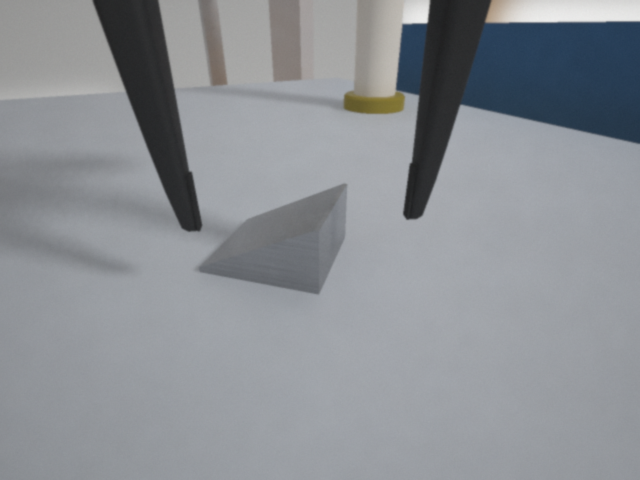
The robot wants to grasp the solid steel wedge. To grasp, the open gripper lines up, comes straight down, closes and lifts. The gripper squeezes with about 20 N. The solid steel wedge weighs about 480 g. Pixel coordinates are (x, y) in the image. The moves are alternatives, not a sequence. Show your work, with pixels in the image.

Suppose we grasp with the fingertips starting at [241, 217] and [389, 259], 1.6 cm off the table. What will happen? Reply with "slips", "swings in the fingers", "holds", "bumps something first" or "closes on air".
Way in: clear.
The fingers overlap it by 1.7 cm from their tips.
They meet a corner or a slope.
That's too steep for friction to hold.
Answer: slips

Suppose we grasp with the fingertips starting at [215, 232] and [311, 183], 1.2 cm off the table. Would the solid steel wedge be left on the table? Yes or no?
Way in: clear.
Between the pads: nothing. They close 0.2 cm short of it.
Answer: Yes
